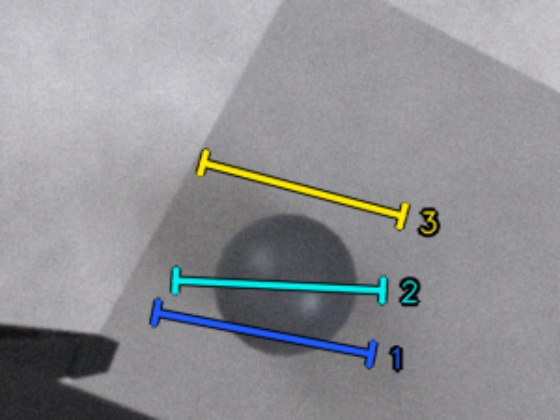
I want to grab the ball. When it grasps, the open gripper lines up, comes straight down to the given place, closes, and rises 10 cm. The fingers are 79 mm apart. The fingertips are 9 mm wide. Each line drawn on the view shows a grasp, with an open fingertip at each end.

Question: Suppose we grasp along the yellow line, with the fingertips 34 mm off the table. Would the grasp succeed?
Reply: No
